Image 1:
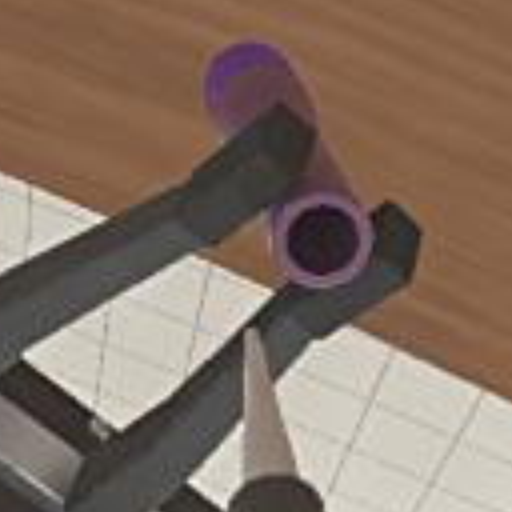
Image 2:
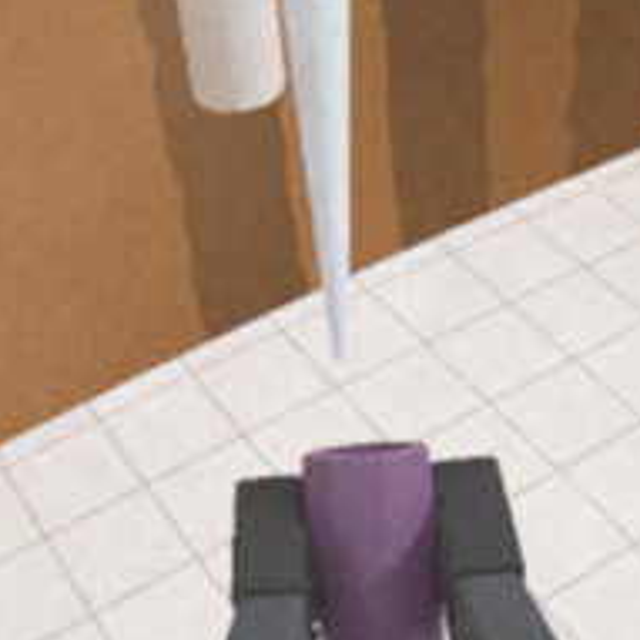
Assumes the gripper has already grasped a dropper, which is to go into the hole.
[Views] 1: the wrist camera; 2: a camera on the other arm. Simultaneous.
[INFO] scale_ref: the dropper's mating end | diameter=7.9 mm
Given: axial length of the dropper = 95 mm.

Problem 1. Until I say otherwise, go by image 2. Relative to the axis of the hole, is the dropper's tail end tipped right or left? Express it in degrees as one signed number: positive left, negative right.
-1
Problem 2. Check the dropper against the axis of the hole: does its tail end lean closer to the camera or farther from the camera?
closer
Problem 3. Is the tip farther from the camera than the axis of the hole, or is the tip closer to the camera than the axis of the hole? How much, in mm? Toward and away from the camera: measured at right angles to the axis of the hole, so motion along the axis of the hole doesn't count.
closer, 15.1 mm
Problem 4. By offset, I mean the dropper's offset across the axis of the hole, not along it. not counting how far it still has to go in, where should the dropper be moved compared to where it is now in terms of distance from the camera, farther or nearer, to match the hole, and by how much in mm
farther, 15.1 mm
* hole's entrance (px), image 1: [322, 240]
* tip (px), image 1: [251, 332]
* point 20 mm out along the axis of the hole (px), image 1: [344, 285]
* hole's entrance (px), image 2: [364, 448]
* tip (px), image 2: [340, 359]
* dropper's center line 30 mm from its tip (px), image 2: [320, 70]
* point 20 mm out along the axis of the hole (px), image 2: [348, 278]
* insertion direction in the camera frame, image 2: [0.09, 0.98, 0.20]
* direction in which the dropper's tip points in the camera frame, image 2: [0.07, 0.96, 0.29]
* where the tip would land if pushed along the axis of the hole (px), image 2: [350, 467]
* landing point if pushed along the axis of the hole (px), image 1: [244, 304]
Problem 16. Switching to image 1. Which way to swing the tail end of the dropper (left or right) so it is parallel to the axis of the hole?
right
